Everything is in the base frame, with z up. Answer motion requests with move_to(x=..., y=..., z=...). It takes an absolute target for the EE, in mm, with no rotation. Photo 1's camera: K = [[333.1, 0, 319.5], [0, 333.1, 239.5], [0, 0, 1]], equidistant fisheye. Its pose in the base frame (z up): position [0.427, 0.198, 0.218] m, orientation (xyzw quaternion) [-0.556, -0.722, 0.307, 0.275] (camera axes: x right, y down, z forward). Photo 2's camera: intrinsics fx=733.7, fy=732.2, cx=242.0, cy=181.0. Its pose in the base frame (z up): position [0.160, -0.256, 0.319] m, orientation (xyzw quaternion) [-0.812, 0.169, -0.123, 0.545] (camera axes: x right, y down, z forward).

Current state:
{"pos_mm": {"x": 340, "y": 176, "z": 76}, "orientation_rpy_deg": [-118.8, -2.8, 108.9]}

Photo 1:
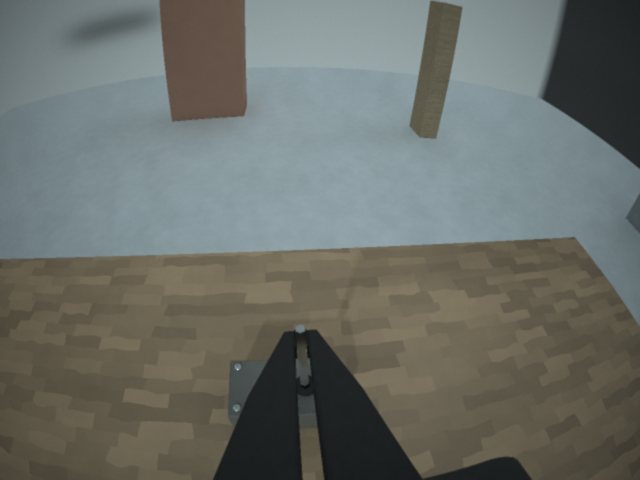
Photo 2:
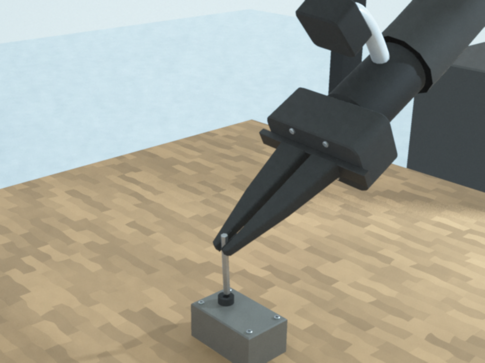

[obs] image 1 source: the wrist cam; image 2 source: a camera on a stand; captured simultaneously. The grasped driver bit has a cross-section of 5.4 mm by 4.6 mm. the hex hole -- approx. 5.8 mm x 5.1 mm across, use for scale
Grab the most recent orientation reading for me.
[-118.8, -2.8, 108.9]
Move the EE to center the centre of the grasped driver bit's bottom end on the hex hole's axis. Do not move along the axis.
move_to(x=340, y=177, z=76)
